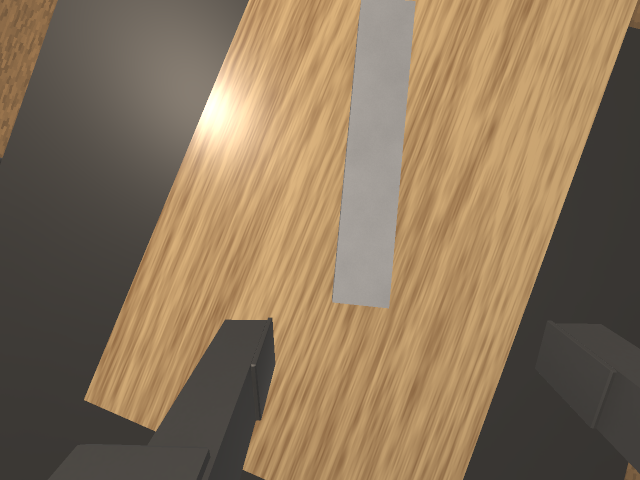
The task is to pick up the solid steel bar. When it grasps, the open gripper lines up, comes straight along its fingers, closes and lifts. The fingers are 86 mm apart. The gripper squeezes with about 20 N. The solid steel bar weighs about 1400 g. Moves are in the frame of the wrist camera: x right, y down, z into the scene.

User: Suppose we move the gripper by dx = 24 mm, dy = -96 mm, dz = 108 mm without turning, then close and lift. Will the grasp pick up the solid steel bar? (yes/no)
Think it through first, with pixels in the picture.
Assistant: Open fingertips: (331, 150) and (455, 149)
Their height above the table: 13 mm
Way in: clear.
The fingers overlap it by 15 mm from their tips.
Width at the pads: 36 mm
Once gripped, the pads press on it head-on.
Weight: about 1400 g
Center of mass: (372, 154)
The pads can hold that.
Answer: yes

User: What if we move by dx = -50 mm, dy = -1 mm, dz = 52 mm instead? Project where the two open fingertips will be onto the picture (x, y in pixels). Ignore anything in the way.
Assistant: (192, 304) and (361, 306)
